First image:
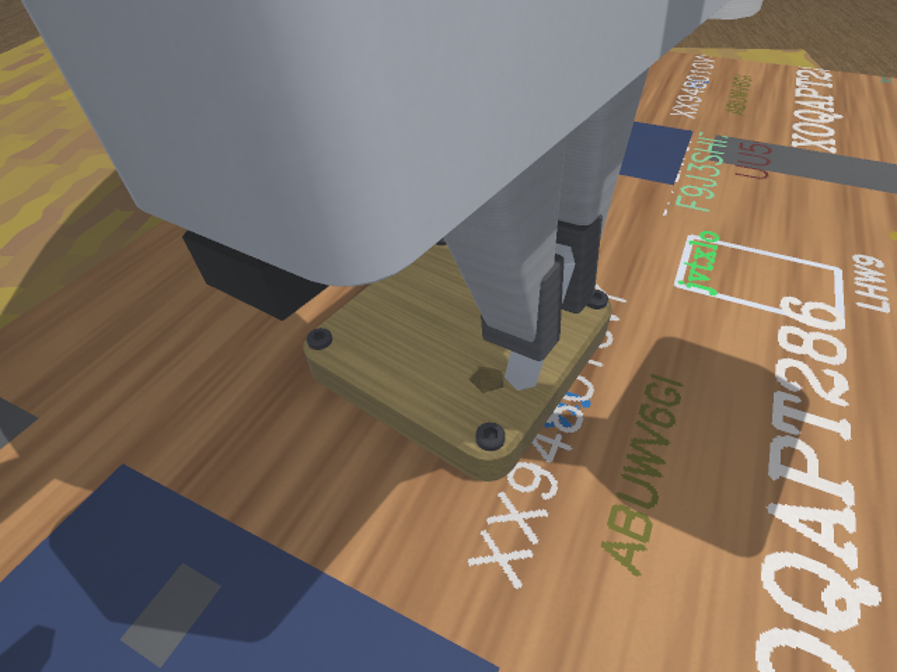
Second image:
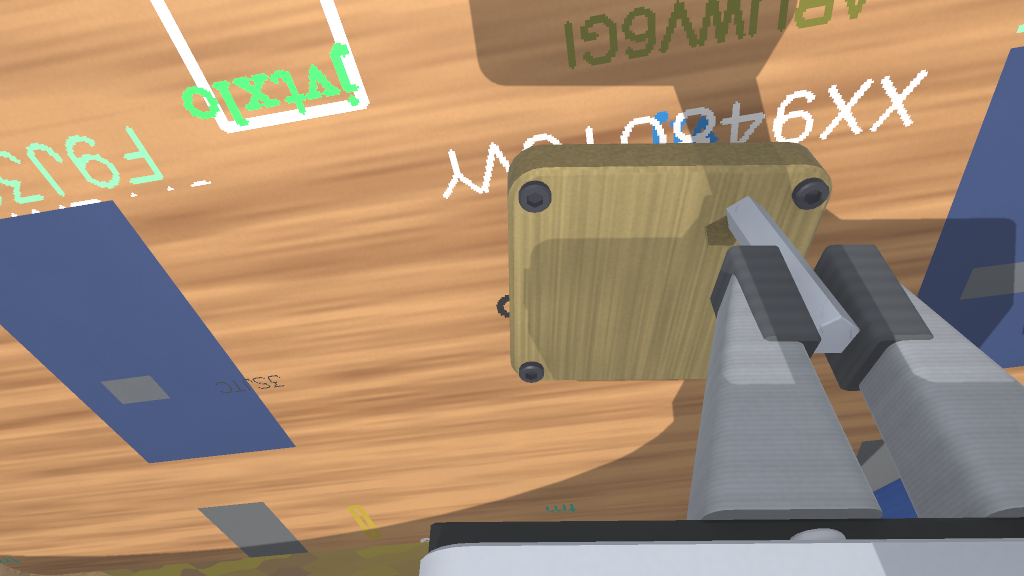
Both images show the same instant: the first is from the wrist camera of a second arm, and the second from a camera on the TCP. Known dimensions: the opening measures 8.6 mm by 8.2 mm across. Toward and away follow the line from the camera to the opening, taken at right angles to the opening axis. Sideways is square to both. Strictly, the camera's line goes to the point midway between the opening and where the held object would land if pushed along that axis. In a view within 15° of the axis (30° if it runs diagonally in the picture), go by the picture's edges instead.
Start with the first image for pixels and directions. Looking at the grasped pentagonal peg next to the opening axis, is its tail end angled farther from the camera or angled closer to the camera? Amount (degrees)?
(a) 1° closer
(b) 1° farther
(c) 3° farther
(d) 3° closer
d
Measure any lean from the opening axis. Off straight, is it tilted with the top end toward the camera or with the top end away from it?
Top toward
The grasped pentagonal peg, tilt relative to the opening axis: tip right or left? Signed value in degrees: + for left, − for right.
5
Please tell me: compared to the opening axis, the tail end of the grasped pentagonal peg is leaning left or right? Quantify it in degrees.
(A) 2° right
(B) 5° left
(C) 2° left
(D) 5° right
D
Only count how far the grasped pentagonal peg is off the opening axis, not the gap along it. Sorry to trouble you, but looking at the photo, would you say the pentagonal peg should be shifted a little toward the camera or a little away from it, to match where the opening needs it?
away
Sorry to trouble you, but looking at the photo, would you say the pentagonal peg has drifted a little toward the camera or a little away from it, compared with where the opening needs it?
toward
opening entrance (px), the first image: (487, 377)
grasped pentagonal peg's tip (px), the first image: (520, 378)
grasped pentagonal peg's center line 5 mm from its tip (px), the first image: (524, 365)
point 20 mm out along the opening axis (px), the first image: (490, 319)
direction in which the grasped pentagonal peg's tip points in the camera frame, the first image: [-0.06, 0.65, 0.76]
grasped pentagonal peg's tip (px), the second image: (743, 213)
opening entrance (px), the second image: (725, 232)
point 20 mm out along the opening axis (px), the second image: (755, 295)
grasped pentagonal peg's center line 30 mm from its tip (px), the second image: (809, 305)
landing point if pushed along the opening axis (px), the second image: (734, 197)
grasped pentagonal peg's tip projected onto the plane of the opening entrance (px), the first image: (519, 393)
